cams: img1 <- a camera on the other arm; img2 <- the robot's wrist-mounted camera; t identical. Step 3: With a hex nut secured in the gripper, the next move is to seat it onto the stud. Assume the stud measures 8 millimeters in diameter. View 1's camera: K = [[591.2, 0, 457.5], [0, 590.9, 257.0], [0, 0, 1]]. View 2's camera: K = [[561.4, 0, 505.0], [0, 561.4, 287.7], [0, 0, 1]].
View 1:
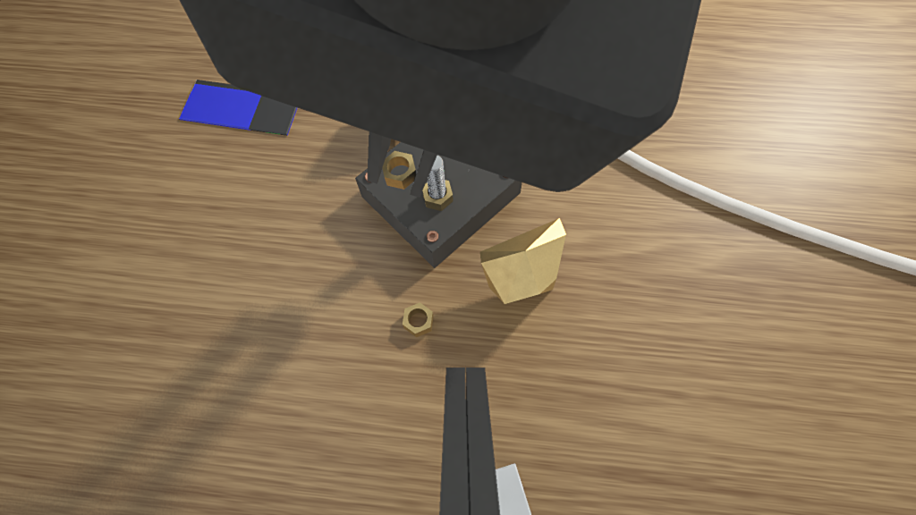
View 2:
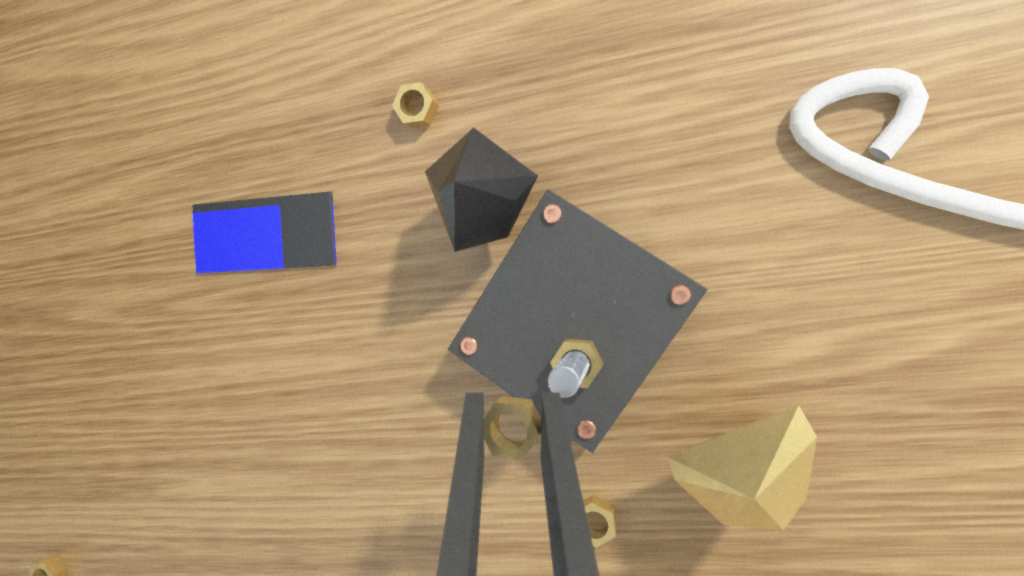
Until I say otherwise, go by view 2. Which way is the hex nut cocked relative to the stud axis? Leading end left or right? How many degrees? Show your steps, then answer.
Leading end at (516, 423)
10 mm back along its center line: (504, 435)
If it were straight, that would be at (506, 435)
The difference has a component of 1.5 px left
At about 4.24 px/mm, that's 1.5 / 4.24 = 0.4 mm
Its tail end leans asin(0.4 / 10) = 2° that way, so its leading end points right
Answer: right, 2°
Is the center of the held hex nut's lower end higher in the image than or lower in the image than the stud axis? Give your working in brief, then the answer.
Leading end at (516, 423), stud at (563, 382)
Gap along the axis ≈ 2.4 mm
Pushed straight on, it lands at (518, 420)
Its miss has a component of 41.2 px down in the image
Scale that way ≈ 4.0 px/mm
Offset = 41.2 / 4.0 = 10.3 mm
Answer: lower
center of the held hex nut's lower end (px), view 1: (400, 174)
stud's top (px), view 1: (433, 162)
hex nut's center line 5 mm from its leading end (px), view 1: (398, 168)
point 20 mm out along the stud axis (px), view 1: (430, 134)
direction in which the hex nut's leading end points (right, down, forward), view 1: [0.06, 0.40, 0.92]
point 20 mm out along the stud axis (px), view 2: (549, 401)
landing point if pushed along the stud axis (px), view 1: (401, 177)
